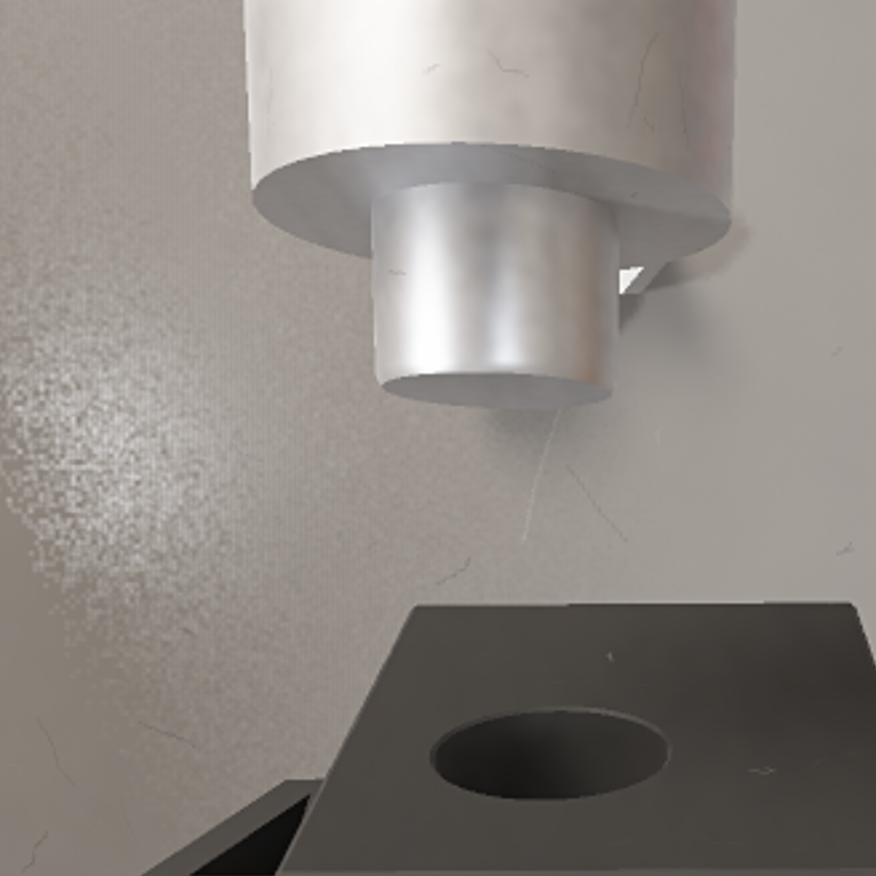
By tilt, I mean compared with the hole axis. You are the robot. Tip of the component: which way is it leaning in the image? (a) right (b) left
b
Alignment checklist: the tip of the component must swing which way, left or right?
right
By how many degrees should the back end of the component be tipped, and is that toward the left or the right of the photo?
3.1°, toward the left.
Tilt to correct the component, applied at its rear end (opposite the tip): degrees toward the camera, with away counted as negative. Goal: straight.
17.9°
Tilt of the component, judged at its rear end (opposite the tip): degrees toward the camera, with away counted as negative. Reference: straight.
-17.9°
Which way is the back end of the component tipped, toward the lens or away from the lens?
Away from the lens
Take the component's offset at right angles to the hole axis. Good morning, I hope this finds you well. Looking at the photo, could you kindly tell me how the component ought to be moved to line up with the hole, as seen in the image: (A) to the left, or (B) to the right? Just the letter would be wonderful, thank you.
B
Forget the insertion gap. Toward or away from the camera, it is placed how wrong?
Too much toward the camera
